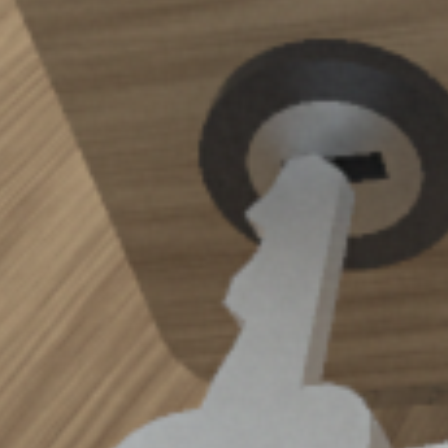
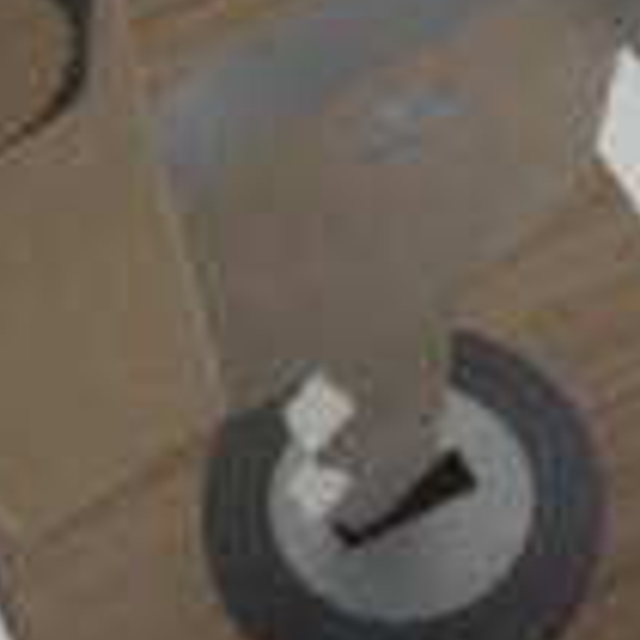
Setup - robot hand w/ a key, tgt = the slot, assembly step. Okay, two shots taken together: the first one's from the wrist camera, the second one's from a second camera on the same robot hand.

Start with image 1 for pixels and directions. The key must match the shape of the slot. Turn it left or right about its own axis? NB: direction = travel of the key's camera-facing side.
Right

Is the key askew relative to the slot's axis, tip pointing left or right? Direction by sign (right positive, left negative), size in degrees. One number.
-3

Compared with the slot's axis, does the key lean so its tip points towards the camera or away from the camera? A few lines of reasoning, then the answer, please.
Tip at (308, 167)
20 mm back along its center line: (263, 368)
If it were straight, that would be at (253, 351)
The difference has a component of 14.8 px away from the camera
At about 10.22 px/mm, that's 14.8 / 10.22 = 1.4 mm
Its rear end leans asin(1.4 / 20) = 4° that way, so its tip points towards the camera
So: Towards

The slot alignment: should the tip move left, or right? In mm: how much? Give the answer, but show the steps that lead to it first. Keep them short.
Tip at (308, 167), slot at (335, 170)
Gap along the axis ≈ 0.3 mm
Pushed straight in, it lands at (308, 165)
Its miss has a component of 26.8 px left
Scale that way ≈ 12.84 px/mm
Offset = 26.8 / 12.84 = 2.1 mm
So: 2.1 mm right
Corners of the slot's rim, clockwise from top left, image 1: (281, 162), (381, 151), (389, 178), (290, 189)
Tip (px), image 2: (361, 500)
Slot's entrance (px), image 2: (401, 498)
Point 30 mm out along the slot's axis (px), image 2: (386, 173)
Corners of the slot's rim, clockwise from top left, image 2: (321, 510), (457, 445), (481, 487), (345, 553)
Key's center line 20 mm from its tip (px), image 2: (365, 336)
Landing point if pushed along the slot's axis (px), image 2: (362, 502)
